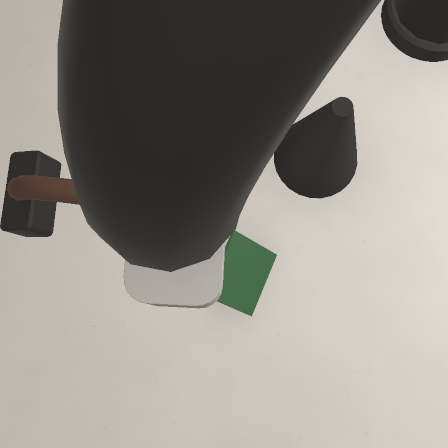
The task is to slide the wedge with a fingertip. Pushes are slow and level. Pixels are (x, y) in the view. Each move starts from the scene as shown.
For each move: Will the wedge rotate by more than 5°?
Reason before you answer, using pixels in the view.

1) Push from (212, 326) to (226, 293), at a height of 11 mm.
Center of mass: (235, 271)
The line of the push goes through the center of mass.
That leaves almost no lever to turn it.
Answer: No.

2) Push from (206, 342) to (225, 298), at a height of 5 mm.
Center of mass: (235, 271)
The line of the push goes through the center of mass.
That leaves almost no lever to turn it.
Answer: No.
